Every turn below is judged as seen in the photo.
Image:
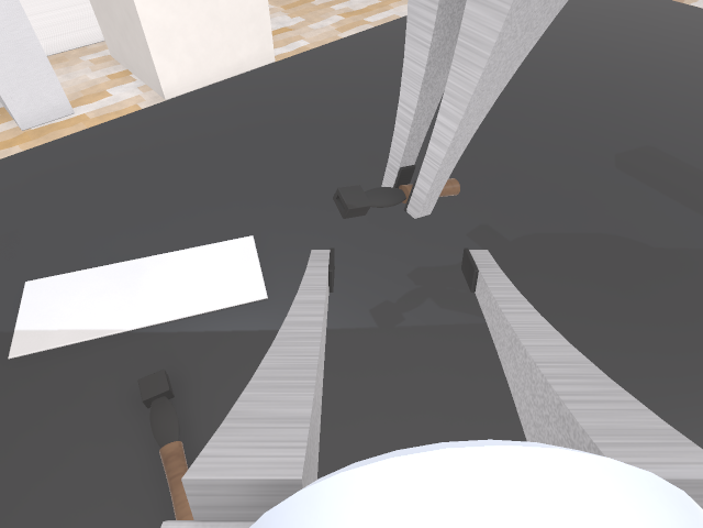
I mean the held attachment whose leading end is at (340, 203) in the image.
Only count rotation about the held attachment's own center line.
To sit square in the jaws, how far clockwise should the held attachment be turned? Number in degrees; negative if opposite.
-17
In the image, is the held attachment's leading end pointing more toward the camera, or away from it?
Toward
